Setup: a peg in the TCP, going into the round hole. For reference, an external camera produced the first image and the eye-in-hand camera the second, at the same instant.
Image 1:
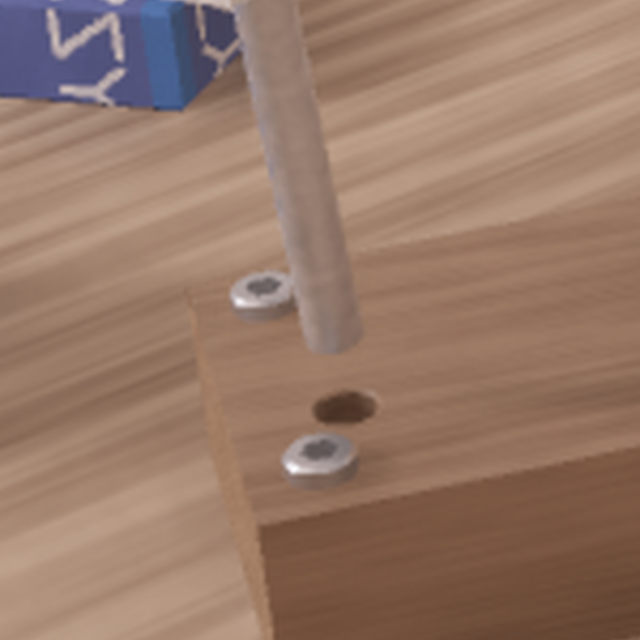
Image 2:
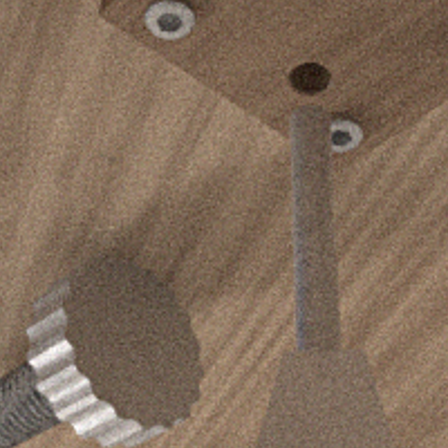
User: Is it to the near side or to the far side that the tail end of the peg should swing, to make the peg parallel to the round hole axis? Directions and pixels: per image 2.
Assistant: Near side
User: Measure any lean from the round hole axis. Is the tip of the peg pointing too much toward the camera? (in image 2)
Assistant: Yes
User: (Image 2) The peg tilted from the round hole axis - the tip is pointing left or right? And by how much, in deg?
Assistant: 1° left
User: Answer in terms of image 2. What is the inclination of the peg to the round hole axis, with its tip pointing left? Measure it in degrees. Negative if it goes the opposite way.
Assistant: 1
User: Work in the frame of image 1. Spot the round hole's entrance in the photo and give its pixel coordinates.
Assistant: (346, 406)
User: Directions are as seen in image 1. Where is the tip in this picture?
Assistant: (335, 339)
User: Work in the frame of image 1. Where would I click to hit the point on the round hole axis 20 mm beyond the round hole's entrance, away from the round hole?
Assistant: (313, 160)
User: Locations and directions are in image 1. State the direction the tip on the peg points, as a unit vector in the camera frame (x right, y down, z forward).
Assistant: [0.15, 0.88, 0.45]
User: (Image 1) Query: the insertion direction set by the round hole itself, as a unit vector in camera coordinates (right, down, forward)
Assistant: [0.10, 0.93, 0.36]
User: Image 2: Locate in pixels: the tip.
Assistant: (310, 115)
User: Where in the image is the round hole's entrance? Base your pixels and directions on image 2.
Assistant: (310, 79)
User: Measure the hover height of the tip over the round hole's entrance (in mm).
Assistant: 5.6
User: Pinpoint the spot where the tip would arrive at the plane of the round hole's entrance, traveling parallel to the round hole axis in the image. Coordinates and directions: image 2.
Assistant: (309, 79)
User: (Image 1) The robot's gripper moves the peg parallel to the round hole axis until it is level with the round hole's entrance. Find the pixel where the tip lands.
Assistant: (345, 406)
